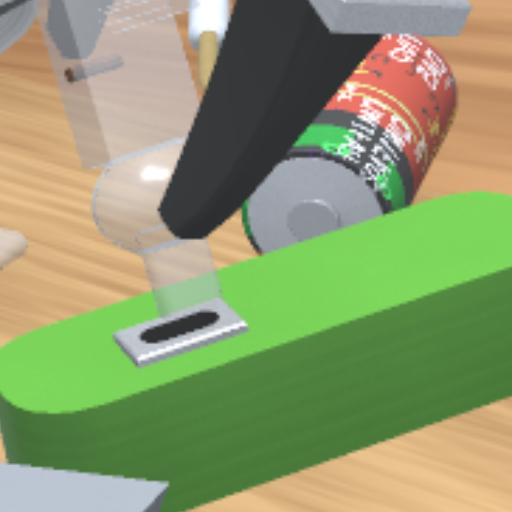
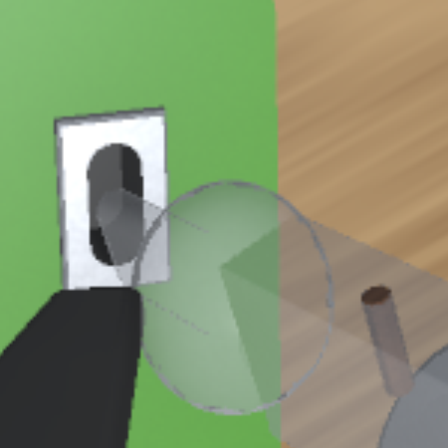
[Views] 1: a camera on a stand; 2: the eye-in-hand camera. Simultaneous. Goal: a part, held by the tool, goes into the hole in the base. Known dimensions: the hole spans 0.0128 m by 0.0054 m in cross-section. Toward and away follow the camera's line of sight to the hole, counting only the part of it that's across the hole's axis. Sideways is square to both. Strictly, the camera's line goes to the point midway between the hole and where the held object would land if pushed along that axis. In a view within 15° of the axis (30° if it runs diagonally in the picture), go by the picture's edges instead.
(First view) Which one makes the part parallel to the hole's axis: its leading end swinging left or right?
left
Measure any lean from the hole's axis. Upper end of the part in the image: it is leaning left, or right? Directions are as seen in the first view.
left
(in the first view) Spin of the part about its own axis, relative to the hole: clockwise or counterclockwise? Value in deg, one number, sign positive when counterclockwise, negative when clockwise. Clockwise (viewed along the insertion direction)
17
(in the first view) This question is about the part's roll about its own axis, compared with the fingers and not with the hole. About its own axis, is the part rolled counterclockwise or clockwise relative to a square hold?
counterclockwise
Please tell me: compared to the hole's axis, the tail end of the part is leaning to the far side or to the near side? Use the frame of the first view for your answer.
far side
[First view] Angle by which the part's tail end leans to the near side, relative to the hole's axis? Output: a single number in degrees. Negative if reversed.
-20
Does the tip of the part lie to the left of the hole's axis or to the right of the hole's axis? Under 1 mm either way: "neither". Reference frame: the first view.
right
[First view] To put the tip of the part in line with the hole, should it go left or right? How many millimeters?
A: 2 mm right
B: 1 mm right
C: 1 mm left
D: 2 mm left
D
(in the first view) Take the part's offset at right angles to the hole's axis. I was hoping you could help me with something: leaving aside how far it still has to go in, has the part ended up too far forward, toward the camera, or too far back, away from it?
back
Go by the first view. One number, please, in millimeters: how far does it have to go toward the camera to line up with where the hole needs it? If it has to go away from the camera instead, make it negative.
+1 mm
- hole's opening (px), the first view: (179, 326)
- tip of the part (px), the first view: (192, 308)
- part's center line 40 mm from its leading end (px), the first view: (117, 55)
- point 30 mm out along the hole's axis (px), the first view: (145, 150)
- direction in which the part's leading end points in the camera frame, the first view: [0.27, 0.95, 0.14]
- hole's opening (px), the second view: (116, 205)
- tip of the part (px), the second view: (123, 238)
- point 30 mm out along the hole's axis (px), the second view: (192, 336)
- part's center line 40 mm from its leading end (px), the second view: (406, 391)
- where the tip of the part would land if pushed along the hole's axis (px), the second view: (118, 229)
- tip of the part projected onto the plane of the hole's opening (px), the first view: (194, 321)
